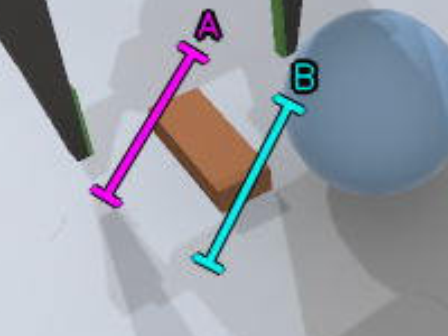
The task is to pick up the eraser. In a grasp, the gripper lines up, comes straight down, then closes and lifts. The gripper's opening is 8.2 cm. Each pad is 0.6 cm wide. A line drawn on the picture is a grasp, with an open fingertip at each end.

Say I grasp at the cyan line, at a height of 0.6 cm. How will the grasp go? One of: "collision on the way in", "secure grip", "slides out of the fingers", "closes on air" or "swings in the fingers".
slides out of the fingers
